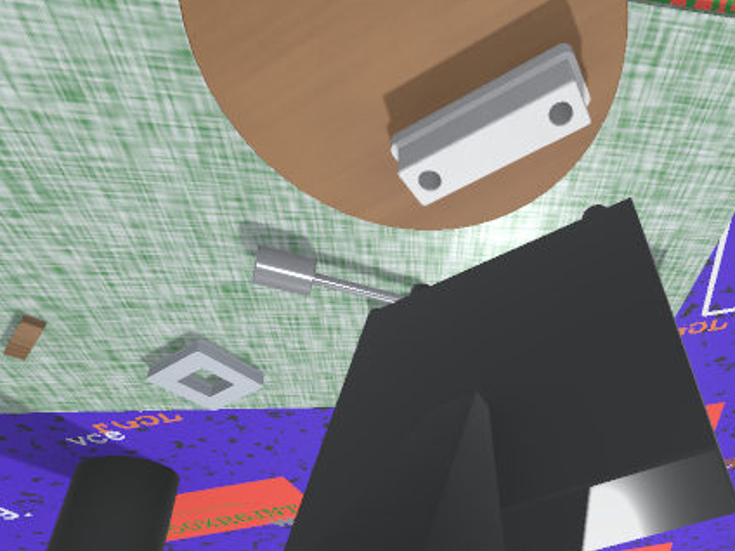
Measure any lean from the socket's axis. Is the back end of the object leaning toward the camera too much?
Yes
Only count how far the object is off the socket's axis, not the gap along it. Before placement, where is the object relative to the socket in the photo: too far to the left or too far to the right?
It's too far to the left.
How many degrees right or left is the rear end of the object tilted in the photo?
6° left.
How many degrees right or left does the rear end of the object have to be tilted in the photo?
6° right.
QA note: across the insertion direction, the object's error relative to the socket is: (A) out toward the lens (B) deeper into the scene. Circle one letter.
A
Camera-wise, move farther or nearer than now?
Farther
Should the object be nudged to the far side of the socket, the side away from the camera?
Yes
